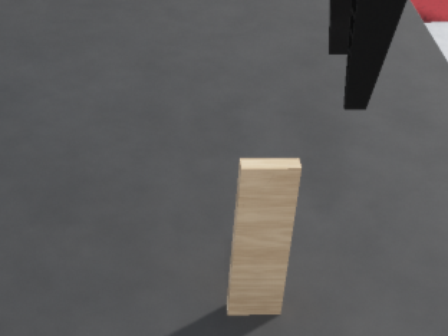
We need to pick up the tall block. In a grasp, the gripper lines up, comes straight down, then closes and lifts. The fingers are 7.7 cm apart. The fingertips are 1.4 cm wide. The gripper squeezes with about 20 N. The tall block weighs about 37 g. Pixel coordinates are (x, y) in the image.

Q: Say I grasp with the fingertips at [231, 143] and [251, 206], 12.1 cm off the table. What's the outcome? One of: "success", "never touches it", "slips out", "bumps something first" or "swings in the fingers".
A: success
